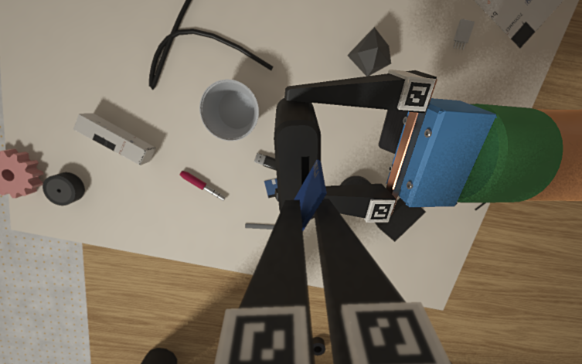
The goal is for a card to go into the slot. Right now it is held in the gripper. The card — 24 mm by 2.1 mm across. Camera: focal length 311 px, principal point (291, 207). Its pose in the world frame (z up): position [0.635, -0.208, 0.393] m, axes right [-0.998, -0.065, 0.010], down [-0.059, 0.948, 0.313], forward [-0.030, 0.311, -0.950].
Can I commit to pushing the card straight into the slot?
Not yet. Swing the card's tail end 4 deg away from the viewer, pivoting on its leading end. Twist it 29 deg anticlockwise, as seen from its tail end. Move the card 3.7 mm away from the viewer. Then guide it straight in.

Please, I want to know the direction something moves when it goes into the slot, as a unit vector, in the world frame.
[0.03, -0.26, -0.97]

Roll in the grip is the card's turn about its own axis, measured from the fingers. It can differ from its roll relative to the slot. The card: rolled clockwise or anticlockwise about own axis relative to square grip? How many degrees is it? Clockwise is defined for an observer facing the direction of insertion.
28 deg clockwise

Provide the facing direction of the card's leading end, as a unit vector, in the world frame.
[-0.01, -0.20, -0.98]

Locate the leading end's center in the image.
(306, 181)

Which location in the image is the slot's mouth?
(305, 181)

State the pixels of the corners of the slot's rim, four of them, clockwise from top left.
(301, 157), (309, 156), (309, 202), (302, 203)

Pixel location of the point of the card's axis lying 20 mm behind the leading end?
(307, 202)

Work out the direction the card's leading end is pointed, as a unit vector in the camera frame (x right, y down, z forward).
[0.02, -0.50, 0.87]

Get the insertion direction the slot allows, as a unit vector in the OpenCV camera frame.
[-0.02, -0.55, 0.84]

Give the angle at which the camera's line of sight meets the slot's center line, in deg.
29

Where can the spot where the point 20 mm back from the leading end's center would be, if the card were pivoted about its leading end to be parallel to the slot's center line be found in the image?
(309, 205)

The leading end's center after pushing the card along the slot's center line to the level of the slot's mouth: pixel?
(305, 174)
